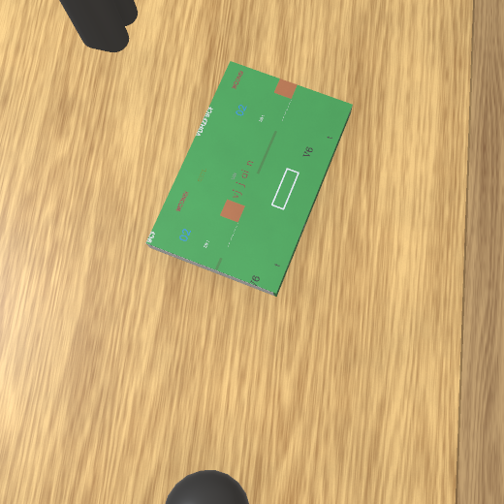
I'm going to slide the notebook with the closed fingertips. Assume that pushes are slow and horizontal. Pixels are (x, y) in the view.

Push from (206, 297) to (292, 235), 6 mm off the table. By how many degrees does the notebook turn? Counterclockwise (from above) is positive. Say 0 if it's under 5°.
27

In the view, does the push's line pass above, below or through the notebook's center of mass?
Below it

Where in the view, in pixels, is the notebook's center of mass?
(252, 175)
